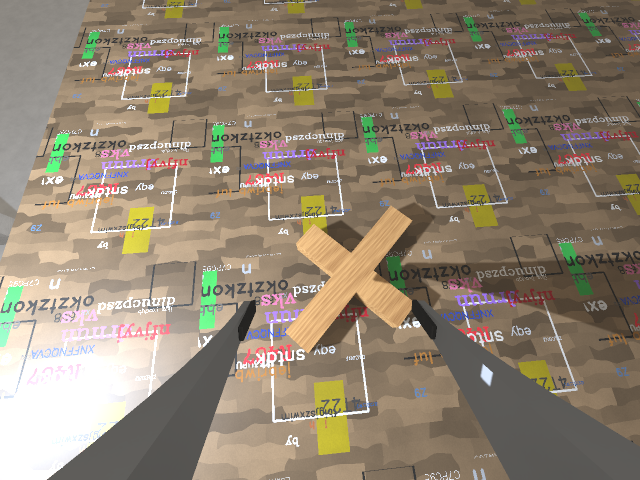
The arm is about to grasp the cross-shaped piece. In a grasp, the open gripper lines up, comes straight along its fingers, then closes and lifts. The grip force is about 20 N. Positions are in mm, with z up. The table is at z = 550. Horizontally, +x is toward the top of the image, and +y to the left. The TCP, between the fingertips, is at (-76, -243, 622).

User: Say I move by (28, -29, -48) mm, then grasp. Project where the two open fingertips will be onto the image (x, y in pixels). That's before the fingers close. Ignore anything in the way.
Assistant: (311, 274) and (423, 274)

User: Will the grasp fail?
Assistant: Yes

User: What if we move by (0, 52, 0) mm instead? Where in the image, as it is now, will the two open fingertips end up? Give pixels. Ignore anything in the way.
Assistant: (159, 305) and (317, 304)

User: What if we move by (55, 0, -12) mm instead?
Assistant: (266, 221) and (395, 221)

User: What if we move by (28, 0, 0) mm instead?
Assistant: (260, 255) and (405, 255)

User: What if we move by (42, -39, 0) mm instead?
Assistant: (326, 234) and (466, 234)
